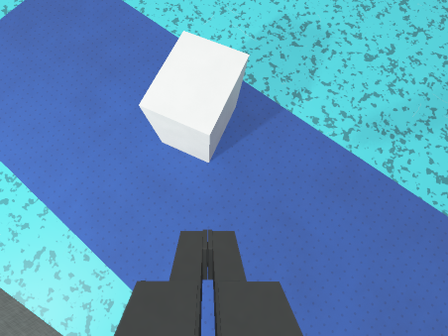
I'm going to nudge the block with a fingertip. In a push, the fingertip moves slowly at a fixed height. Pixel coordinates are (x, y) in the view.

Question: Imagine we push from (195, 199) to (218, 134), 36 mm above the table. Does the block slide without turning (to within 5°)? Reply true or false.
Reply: false
